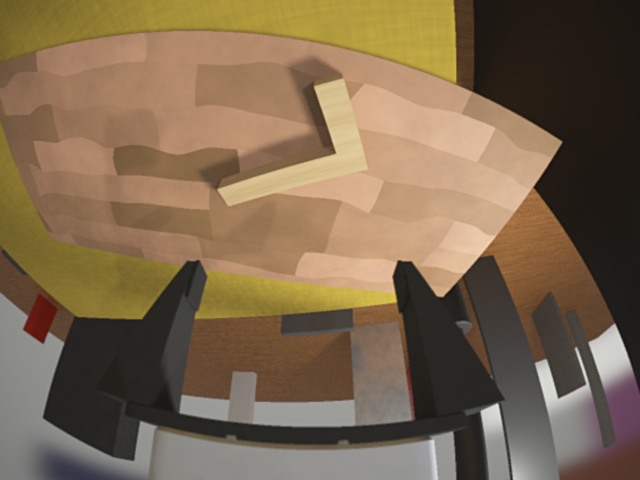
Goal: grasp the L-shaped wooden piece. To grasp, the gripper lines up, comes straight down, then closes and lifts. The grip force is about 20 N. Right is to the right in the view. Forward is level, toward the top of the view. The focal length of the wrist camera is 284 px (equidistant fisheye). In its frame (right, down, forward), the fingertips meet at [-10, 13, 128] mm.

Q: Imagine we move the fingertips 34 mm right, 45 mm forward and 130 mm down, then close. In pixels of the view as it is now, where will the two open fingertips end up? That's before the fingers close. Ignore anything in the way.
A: [289, 84] and [411, 88]

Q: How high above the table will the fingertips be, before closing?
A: 11 mm

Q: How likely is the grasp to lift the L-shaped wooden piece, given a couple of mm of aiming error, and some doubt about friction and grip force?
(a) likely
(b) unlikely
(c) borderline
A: a

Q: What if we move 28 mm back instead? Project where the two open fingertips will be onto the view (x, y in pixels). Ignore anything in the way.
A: [219, 298] and [383, 299]

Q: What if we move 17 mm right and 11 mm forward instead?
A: [232, 252] and [434, 251]

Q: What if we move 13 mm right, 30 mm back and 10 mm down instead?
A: [245, 287] and [402, 286]

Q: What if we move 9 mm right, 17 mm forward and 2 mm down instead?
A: [212, 240] and [420, 240]

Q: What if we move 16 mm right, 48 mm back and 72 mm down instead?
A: [267, 231] and [385, 231]

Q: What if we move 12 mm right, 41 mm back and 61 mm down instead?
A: [259, 235] and [384, 235]

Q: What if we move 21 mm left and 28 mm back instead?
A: [185, 296] and [344, 300]

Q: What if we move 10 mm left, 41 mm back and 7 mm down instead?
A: [211, 299] and [361, 301]
